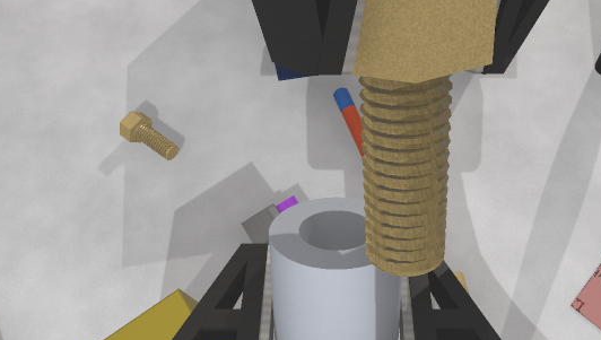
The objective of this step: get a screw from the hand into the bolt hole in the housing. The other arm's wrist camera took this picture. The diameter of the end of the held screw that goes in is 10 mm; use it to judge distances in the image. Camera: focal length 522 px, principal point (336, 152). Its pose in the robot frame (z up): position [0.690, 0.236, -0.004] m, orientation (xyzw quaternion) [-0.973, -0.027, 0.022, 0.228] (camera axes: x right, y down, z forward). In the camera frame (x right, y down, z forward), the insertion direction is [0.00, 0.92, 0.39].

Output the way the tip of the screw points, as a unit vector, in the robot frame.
[0.07, -0.60, -0.80]
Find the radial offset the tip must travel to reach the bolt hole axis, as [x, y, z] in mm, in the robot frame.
[-9.0, 4.4, -3.9]
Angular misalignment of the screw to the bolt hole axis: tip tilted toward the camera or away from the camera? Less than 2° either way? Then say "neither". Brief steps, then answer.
If it were straight, the screw would be seen about 56° from end-on
It's seen about 53° from end-on
Its rear end leans 56 - 53 = 3° toward the camera, so its tip points away from the camera
So: Away
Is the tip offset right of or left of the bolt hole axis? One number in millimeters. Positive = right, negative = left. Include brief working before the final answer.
Tip at (405, 252), bolt hole at (336, 229)
Gap along the axis ≈ 0.5 mm
Pushed straight in, it lands at (405, 256)
Its miss has a component of 69.1 px right
Scale that way ≈ 7.64 px/mm
Offset = 69.1 / 7.64 = 9.0 mm
So: 9.0
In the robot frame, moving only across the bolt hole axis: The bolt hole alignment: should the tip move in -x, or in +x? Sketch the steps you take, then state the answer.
Move right ≈ -9.0 mm, along [1.00, 0.01, 0.02]
Move away from the camera ≈ 5.8 mm, along [0.01, 0.76, -0.65]
x: -9.0 × 1.0 + 5.8 × 0.01 = -8.9 mm
So: -x
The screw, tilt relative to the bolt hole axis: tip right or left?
Right
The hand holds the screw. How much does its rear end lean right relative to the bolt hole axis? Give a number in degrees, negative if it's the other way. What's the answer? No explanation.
-3
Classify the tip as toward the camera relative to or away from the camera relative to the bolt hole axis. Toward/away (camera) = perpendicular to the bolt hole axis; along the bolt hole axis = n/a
Toward
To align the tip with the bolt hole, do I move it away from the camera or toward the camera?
Away
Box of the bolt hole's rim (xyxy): [298, 210, 374, 250]
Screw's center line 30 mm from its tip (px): (405, 9)
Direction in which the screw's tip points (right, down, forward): [0.06, 0.90, 0.44]
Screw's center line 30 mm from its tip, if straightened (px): (420, 6)
